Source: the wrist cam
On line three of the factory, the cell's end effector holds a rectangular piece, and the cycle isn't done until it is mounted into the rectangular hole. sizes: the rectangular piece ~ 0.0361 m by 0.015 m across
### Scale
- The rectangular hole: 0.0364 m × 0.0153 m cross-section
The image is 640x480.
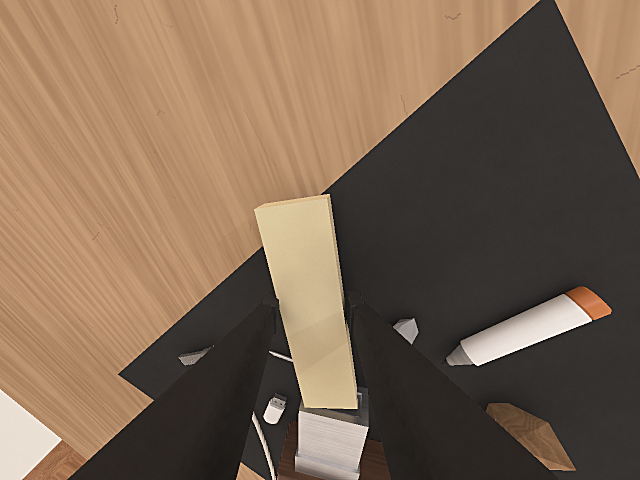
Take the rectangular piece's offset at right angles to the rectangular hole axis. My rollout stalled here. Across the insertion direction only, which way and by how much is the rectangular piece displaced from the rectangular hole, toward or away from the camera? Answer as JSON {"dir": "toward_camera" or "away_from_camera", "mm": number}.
{"dir": "toward_camera", "mm": 3.8}

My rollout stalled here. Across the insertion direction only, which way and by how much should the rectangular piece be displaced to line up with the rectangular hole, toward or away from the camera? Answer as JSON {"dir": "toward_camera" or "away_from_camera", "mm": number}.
{"dir": "away_from_camera", "mm": 3.8}

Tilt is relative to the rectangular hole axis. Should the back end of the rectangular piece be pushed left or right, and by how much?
Right, 13°

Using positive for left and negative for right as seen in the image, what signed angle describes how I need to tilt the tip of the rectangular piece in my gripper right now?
13°

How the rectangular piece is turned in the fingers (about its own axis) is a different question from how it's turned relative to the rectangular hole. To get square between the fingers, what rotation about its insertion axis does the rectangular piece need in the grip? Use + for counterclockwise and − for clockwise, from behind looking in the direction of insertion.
8°

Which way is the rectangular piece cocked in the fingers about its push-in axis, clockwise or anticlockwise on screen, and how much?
clockwise, 8°

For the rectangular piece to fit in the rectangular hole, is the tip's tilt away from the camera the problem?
No

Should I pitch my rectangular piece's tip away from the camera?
Yes.

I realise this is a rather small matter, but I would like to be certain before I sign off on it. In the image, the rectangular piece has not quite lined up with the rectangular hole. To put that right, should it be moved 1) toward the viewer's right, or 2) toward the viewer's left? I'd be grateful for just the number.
1

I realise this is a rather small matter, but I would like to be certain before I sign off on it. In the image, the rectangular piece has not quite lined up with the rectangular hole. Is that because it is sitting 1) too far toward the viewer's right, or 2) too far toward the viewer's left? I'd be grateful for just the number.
2

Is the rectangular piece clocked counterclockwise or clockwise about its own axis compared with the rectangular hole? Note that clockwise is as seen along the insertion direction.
counterclockwise

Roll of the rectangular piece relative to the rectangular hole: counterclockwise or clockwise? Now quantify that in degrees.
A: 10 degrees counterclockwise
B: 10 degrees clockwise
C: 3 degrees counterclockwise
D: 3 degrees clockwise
C

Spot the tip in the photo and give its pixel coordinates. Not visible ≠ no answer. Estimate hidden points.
(331, 397)

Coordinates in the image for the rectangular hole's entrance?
(335, 399)

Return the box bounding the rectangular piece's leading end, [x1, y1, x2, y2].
[304, 387, 357, 409]

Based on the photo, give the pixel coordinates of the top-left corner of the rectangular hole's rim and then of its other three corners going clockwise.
(312, 383), (360, 394), (360, 416), (308, 404)

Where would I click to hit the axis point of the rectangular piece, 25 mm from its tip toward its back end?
(326, 371)

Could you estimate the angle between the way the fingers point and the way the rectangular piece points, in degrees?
84

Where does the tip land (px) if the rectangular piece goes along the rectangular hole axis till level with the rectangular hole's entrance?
(330, 403)
